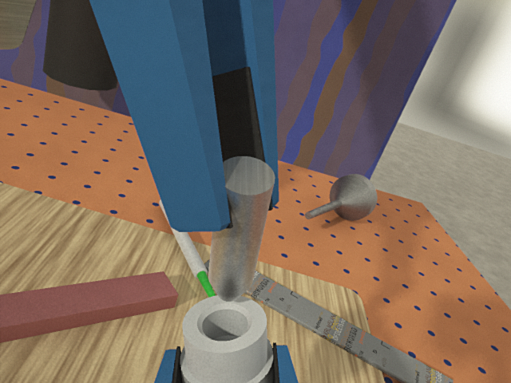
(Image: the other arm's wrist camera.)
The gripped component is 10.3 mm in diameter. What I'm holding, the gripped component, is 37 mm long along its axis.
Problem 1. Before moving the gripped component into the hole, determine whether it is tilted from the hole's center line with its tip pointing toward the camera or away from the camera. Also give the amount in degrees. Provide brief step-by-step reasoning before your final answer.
If it were straight, the gripped component would be seen about 52° from end-on
It's seen about 33° from end-on
Its rear end leans 52 - 33 = 19° toward the camera, so its tip points away from the camera
Answer: Away, 19°

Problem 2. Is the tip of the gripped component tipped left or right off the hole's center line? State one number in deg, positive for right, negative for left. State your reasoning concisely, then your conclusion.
Tip at [228, 291]
30 mm back along its center line: [242, 202]
If it were straight, that would be at [221, 174]
The difference has a component of 17.5 px right
At about 5.05 px/mm, that's 17.5 / 5.05 = 3.5 mm
Its rear end leans asin(3.5 / 30) = 7° that way, so its tip points left
Answer: -7

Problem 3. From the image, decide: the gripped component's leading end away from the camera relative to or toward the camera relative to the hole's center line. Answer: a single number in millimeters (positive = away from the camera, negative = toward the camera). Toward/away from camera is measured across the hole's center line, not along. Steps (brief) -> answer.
Tip at [228, 291], hole at [224, 321]
Gap along the axis ≈ 4.2 mm
Pushed straight in, it lands at [229, 305]
Its miss has a component of 15.3 px away from the camera
Scale that way ≈ 2.86 px/mm
Offset = 15.3 / 2.86 = 5.3 mm
Answer: 5.3

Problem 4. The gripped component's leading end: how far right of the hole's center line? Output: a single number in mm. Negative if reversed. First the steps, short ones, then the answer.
Tip at [228, 291], hole at [224, 321]
Gap along the axis ≈ 4.2 mm
Pushed straight in, it lands at [229, 305]
Its miss has a component of 5.8 px right
Scale that way ≈ 4.28 px/mm
Offset = 5.8 / 4.28 = 1.4 mm
Answer: 1.4
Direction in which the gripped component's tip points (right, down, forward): [-0.13, 0.71, 0.69]
